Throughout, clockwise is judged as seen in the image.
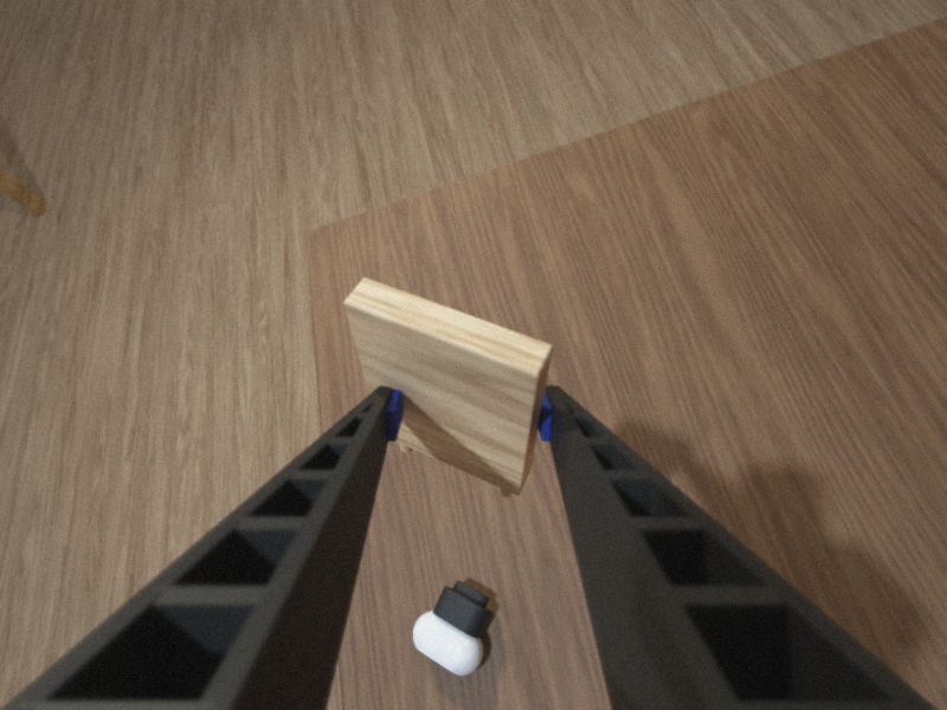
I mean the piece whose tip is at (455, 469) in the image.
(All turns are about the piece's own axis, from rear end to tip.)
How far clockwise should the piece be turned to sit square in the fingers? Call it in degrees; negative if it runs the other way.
-26
